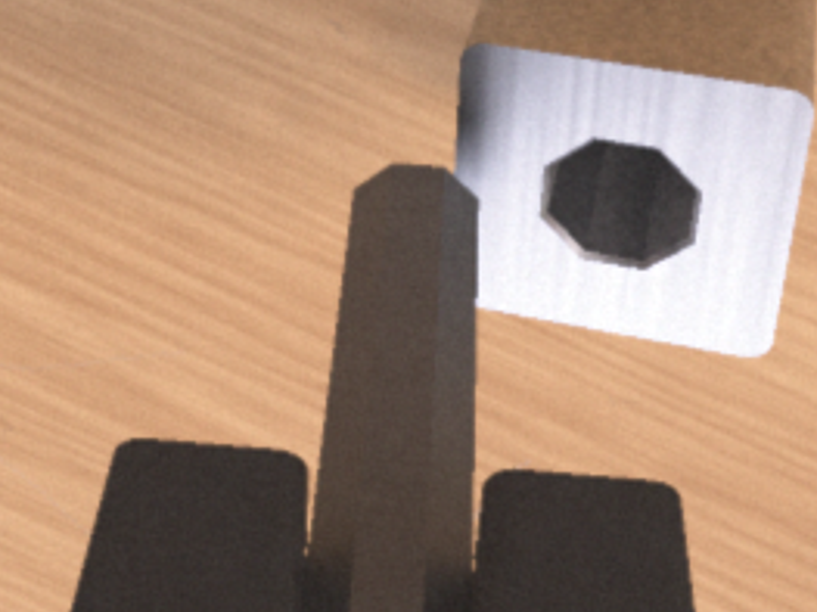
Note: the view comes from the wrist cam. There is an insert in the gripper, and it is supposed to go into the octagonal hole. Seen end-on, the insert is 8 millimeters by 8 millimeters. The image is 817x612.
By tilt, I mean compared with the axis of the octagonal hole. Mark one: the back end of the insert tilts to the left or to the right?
right

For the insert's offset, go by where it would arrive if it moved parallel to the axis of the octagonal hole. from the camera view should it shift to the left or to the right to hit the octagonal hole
to the right

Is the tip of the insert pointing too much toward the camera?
No

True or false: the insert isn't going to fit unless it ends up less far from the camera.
True

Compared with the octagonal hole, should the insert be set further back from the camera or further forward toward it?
Further forward

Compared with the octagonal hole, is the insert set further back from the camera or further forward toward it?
Further back
